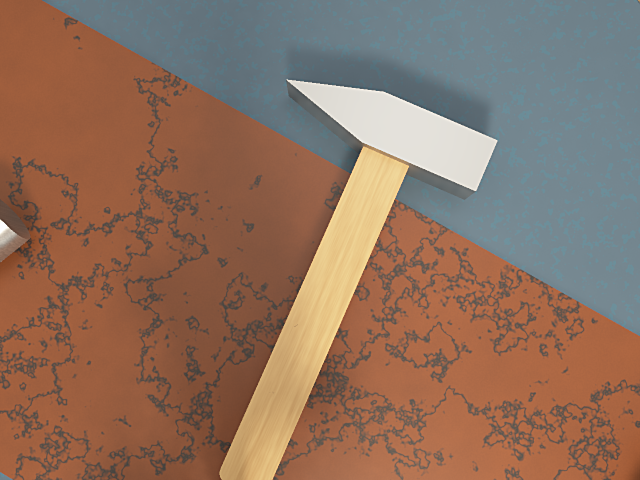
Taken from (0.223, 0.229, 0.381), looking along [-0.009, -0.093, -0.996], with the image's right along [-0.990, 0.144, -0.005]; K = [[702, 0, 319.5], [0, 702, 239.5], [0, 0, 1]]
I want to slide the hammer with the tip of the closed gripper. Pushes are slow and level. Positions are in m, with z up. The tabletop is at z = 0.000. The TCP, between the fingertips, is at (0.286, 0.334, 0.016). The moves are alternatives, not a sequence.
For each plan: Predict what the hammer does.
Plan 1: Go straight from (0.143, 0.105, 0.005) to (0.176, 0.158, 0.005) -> It slides along with almost no turn.
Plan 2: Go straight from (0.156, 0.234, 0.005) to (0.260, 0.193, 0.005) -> It slides, and turns clockwise by about 40° (seen from above).
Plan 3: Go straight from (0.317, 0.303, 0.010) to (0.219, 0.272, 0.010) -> It slides, and turns counterclockwise by about 20° (seen from above).
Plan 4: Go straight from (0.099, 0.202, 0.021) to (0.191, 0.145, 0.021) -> It slides along with almost no turn.
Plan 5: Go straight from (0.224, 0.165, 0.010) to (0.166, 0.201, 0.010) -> It slides, and turns counterclockwise by about 45° (seen from above).
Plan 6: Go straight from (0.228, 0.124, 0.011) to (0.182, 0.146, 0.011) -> It slides, and turns clockwise by about 15° (seen from above).
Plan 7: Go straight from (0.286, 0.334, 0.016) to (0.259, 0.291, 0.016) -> It slides along with almost no turn.
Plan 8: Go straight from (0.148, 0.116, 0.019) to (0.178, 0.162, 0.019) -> It slides along with almost no turn.
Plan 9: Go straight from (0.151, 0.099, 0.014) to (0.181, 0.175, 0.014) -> It slides along with almost no turn.
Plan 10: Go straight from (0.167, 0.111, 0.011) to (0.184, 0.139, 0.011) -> It slides, and turns counterclockwise by about 15° (seen from above).
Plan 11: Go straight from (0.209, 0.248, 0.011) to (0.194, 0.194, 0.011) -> It slides, and turns clockwise by about 10° (seen from above).
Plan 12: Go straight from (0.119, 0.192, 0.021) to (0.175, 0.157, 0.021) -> It slides along with almost no turn.
